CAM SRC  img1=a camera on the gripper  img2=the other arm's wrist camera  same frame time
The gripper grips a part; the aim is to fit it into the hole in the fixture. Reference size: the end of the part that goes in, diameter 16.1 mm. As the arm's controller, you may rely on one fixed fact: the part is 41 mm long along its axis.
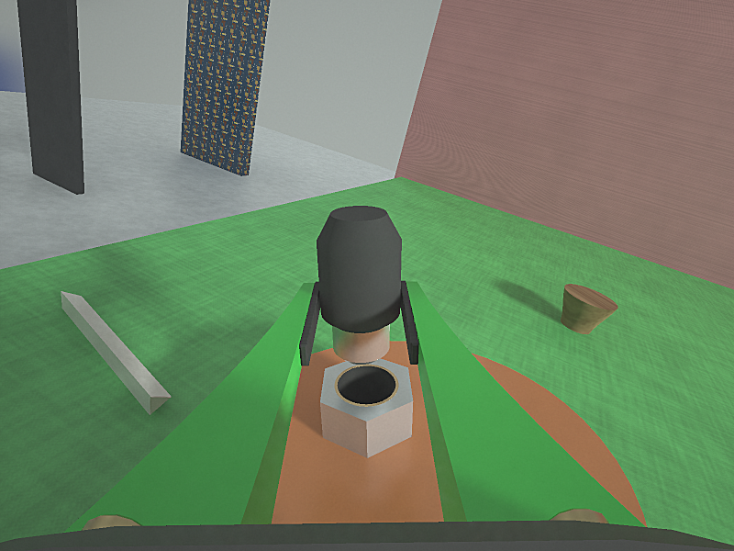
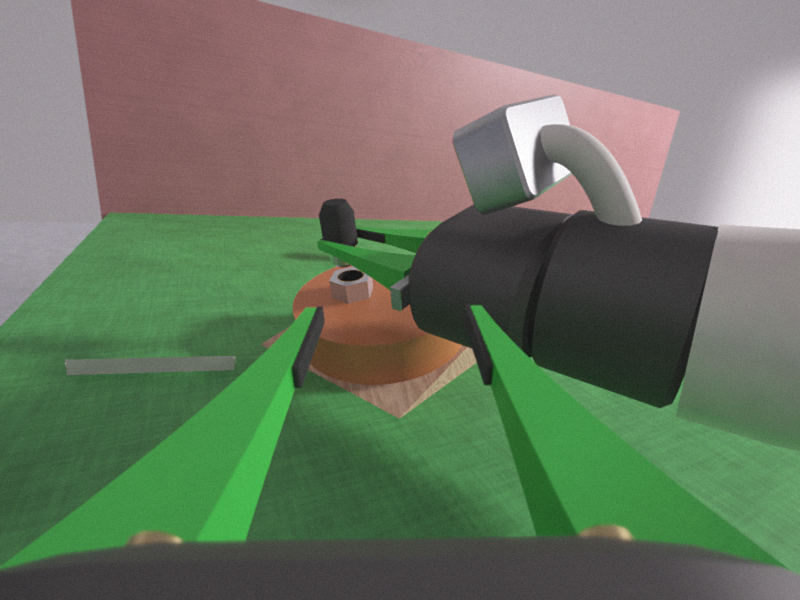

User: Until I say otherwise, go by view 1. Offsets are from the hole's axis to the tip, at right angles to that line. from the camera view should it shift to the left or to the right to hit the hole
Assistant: to the right

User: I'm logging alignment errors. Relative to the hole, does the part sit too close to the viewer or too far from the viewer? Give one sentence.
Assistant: It sits too far from the viewer.

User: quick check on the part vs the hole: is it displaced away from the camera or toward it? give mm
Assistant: away from the camera, 3.5 mm
